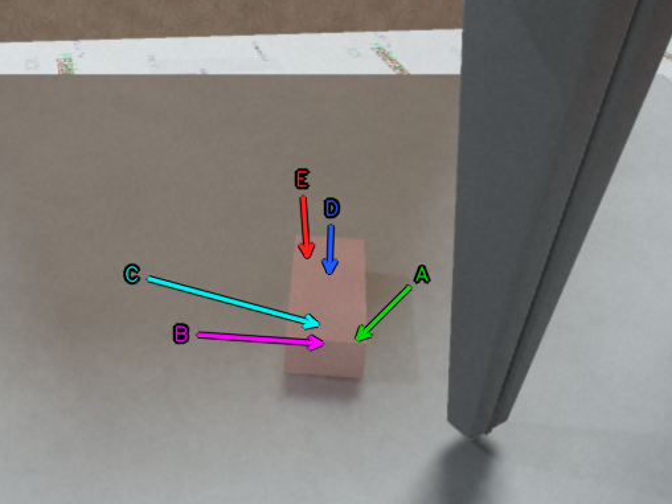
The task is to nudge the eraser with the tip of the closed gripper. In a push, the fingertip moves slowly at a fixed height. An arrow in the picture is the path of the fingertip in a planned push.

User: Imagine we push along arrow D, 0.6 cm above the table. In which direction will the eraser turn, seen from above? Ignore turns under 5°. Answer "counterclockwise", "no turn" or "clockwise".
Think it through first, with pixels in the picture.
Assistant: The push goes from (331, 226) to (329, 271).
In the picture, it goes mostly down.
The center of mass is at (326, 301).
The push's line passes through the center of mass.
Pushing down, through the center of mass, slides it with almost no turn.
Answer: no turn
